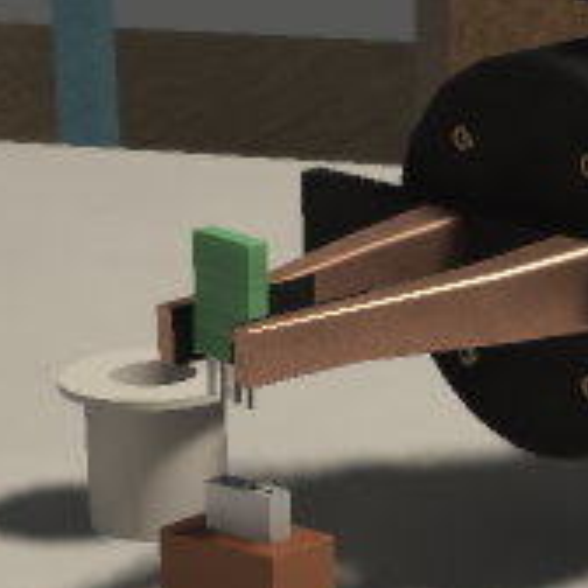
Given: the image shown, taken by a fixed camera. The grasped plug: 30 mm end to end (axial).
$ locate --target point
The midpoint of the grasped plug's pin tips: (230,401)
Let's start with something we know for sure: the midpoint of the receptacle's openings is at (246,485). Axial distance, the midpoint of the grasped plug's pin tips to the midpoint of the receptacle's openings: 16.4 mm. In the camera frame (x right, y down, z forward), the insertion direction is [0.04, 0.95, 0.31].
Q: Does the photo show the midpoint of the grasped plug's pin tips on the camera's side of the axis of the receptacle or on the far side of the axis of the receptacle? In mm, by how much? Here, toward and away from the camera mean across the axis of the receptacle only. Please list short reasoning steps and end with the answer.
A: Leading end at (230,401), receptacle at (246,485)
Gap along the axis ≈ 16.4 mm
Pushed straight in, it lands at (234,489)
Its miss has a component of 4.0 px towards the camera
Scale that way ≈ 1.75 px/mm
Offset = 4.0 / 1.75 = 2.3 mm
=> 2.3 mm to the camera's side
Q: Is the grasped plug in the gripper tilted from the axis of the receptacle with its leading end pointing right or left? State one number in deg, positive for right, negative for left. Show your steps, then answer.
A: Leading end at (230,401)
30 mm back along its center line: (230,236)
If it were straight, that would be at (223,236)
The difference has a component of 6.4 px right
At about 5.77 px/mm, that's 6.4 / 5.77 = 1.1 mm
Its upper end leans asin(1.1 / 30) = 2° that way, so its leading end points left
=> -2
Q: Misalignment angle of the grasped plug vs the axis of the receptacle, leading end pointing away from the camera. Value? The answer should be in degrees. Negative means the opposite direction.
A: 0
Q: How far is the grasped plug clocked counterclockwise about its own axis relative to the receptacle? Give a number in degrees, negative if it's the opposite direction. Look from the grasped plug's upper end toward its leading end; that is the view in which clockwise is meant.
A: -7
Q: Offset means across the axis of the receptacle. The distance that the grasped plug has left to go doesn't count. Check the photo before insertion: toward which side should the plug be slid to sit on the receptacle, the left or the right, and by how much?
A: The right, 2.2 mm
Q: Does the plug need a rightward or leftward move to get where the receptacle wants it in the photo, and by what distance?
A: Rightward, 2.2 mm
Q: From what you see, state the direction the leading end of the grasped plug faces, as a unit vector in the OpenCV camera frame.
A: [0.00, 0.95, 0.32]
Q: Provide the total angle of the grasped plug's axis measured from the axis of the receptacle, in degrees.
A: 2
